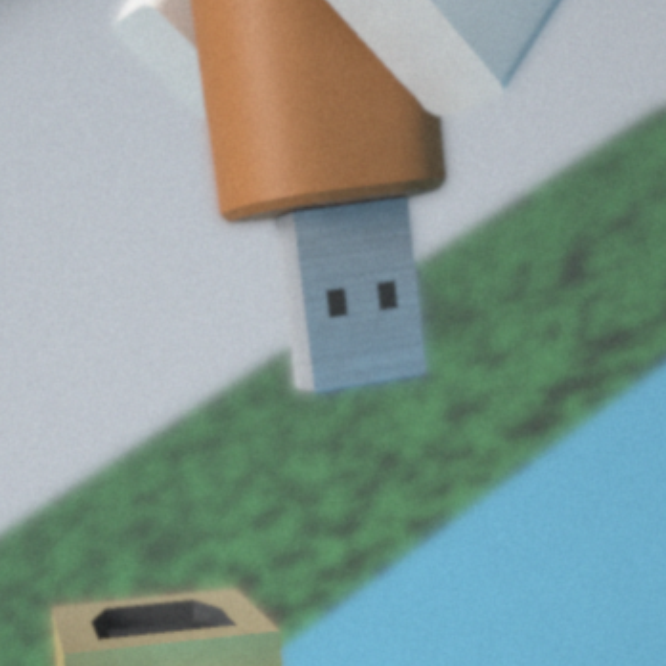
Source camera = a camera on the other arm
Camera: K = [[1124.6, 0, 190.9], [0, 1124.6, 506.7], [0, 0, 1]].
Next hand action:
Swing the held USB-B connector's tail end 5 deg right, pivoting on its tip. Shift the held USB-B connector 1.36 cm left and 1.05 cm toward the camera. Then slide it straight in.
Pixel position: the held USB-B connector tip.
[352, 383]
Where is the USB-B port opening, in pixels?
[158, 617]
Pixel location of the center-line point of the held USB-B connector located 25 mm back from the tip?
[308, 5]
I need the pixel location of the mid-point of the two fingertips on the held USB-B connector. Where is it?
[286, 58]
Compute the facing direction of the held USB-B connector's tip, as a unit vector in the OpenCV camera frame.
[0.14, 0.97, 0.18]
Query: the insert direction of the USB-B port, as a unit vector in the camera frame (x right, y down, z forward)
[0.06, 0.99, 0.15]
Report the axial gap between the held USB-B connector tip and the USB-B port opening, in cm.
1.34 cm
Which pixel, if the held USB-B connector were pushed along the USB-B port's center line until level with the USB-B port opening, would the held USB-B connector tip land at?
[359, 572]
